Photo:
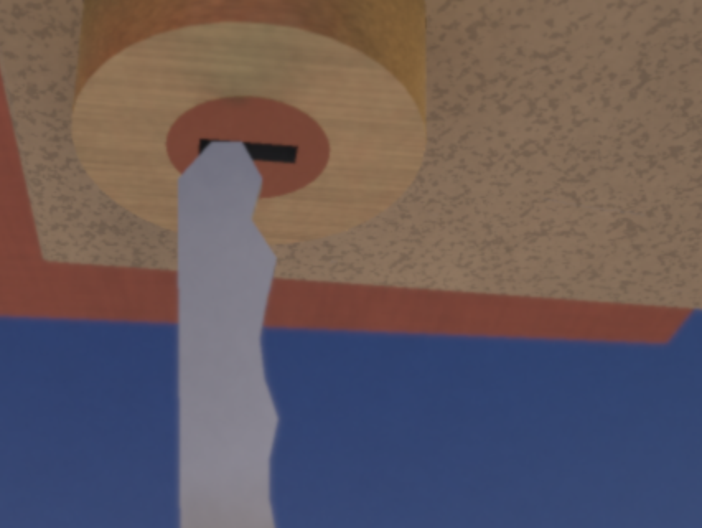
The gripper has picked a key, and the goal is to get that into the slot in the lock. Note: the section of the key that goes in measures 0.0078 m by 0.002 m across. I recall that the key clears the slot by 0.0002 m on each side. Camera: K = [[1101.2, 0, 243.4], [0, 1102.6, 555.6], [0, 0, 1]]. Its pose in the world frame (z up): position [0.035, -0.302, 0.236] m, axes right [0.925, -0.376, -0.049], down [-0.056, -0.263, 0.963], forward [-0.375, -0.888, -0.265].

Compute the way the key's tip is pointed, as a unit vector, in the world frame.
[0.02, 0.22, -0.98]
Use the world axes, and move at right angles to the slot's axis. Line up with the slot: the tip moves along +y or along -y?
-y
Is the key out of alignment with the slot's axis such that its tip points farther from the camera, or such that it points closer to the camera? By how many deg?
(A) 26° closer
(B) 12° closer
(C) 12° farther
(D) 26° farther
B
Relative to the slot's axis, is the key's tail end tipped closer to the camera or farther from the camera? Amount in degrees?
12° farther
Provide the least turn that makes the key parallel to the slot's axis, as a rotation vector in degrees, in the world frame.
[-12, 1, 0]
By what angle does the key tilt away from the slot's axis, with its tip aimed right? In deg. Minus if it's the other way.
-4
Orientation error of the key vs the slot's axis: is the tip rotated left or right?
left
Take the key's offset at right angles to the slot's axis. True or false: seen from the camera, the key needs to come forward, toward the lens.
False
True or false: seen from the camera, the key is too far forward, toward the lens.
True
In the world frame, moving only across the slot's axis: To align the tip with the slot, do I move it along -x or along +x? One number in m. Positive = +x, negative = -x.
-0.0001
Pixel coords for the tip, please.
[226, 147]
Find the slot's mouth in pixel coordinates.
[247, 150]
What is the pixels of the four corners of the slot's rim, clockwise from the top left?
[199, 137], [298, 145], [295, 163], [198, 155]
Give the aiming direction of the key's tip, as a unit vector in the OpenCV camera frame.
[-0.01, -1.00, 0.06]
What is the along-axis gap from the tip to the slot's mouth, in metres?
0.0027
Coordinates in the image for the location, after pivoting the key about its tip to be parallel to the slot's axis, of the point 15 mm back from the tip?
[216, 318]
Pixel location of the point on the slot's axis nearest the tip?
[246, 179]
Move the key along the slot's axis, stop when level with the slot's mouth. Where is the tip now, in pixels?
[228, 117]
